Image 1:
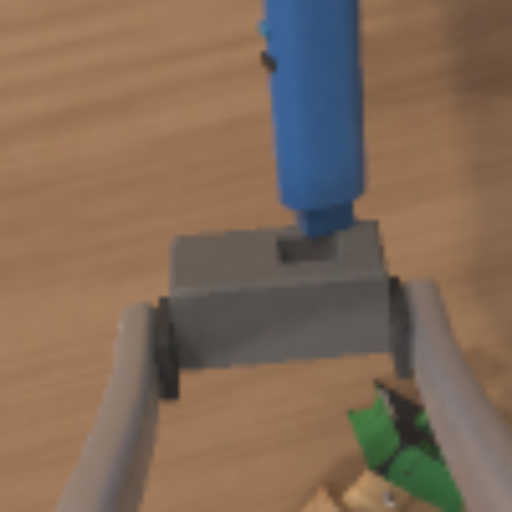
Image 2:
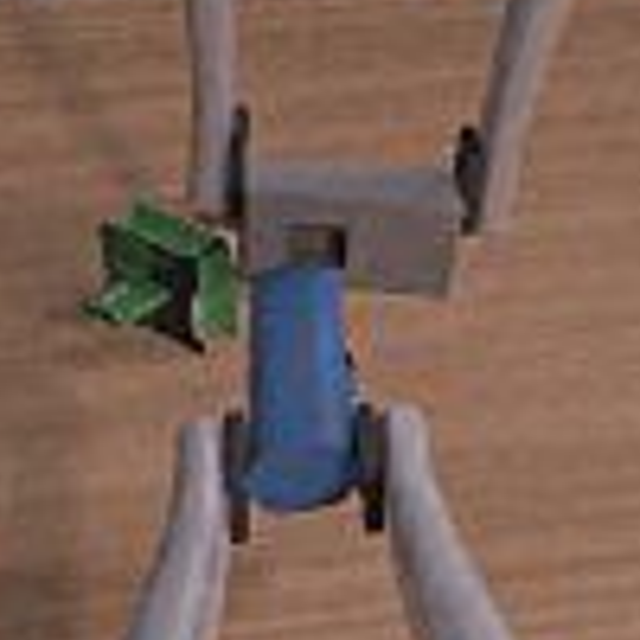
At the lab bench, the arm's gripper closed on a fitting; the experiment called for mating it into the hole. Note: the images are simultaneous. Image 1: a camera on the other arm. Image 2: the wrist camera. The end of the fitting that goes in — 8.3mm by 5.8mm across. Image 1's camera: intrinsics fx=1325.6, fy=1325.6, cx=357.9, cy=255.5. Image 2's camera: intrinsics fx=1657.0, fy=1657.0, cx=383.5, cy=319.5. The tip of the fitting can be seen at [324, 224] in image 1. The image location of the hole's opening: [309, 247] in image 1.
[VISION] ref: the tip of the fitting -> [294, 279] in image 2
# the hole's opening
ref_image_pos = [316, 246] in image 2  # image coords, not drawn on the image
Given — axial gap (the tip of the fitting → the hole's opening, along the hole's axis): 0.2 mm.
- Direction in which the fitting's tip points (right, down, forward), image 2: [-0.07, -0.46, 0.89]
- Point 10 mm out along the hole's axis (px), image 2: [318, 273]
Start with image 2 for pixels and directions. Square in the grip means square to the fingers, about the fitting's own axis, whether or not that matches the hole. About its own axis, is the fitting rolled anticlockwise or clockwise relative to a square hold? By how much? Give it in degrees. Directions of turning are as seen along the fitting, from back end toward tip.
Can't tell exactly from this view: somewhere between 2 deg clockwise and 29 deg anticlockwise. I'd look again from closer, or from another side.
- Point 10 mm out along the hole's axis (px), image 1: [305, 194]
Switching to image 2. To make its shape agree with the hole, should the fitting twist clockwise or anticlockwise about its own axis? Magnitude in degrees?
Can't tell exactly from this view: probably between 43 deg clockwise and 12 deg clockwise. A closer look or another angle would help.
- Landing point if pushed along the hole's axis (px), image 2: [294, 278]
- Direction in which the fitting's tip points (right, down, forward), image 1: [0.03, 0.82, 0.57]
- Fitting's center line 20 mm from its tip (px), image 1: [318, 115]
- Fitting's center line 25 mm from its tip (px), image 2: [297, 356]
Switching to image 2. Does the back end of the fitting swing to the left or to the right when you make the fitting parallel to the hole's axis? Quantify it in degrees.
0 deg
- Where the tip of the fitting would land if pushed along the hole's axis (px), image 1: [324, 225]
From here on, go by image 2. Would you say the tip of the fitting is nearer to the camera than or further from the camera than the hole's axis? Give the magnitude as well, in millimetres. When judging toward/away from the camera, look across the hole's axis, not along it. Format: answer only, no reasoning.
5.2 mm further
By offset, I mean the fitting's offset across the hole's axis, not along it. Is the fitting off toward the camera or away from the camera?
away from the camera
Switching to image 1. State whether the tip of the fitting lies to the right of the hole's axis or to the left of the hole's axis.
Right
